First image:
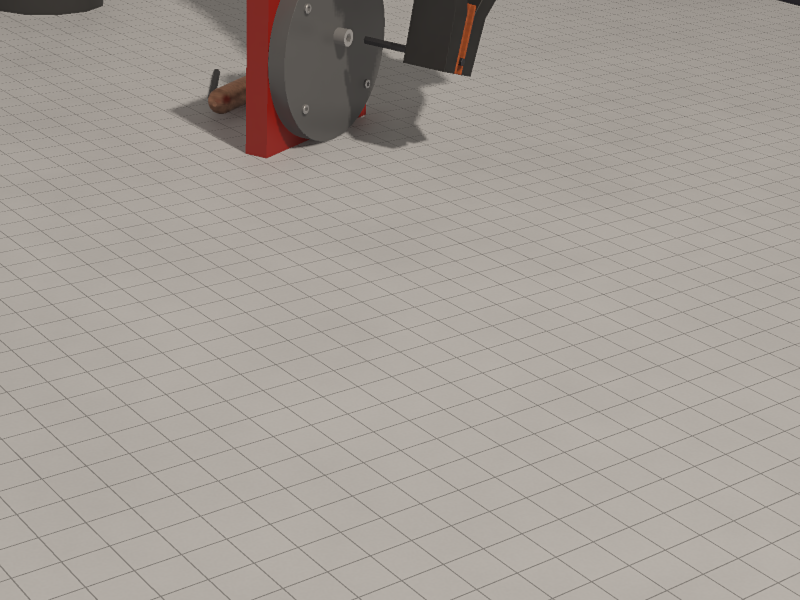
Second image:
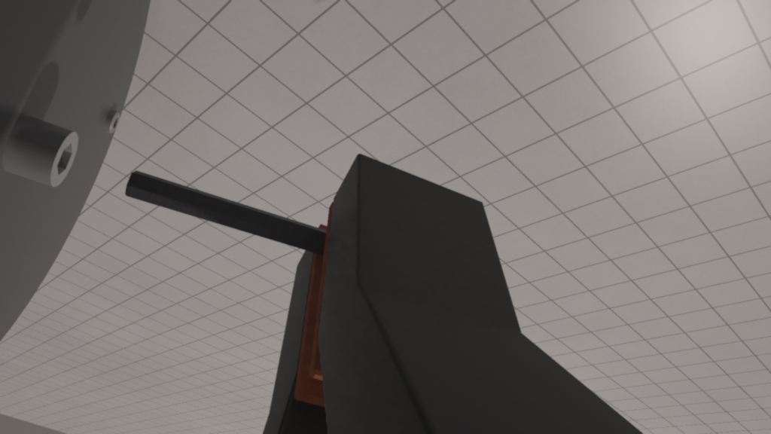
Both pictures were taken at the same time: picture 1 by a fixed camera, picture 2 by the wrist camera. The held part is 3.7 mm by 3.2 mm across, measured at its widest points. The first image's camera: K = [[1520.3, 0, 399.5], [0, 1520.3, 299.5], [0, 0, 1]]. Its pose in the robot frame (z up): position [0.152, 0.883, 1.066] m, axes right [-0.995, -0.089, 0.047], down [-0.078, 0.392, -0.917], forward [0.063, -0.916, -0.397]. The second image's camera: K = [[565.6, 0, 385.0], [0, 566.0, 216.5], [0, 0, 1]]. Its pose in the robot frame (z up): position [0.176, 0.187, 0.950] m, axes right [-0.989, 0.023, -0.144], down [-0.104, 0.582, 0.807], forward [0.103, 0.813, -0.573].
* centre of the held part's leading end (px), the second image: [129, 182]
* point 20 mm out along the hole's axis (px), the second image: [219, 212]
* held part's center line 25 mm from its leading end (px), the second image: [312, 239]
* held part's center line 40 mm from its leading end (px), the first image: [447, 58]
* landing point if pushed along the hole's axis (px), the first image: [349, 36]
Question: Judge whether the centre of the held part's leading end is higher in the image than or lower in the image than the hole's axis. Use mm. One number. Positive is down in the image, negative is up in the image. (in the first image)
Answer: -0.5
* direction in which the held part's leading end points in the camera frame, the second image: [-0.92, -0.30, -0.26]
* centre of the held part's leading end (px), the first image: [365, 39]
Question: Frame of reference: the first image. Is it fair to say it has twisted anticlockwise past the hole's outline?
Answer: No
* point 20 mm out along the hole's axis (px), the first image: [388, 45]
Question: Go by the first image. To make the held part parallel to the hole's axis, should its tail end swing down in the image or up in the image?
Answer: up
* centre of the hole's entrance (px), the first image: [348, 37]
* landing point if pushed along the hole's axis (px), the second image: [63, 159]
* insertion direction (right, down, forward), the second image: [-0.91, -0.33, -0.24]
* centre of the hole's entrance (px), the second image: [64, 159]
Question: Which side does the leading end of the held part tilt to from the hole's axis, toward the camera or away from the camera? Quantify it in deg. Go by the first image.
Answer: toward, 0.6 deg
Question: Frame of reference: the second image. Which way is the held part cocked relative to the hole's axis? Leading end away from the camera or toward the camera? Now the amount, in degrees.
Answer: toward, 1.1 deg
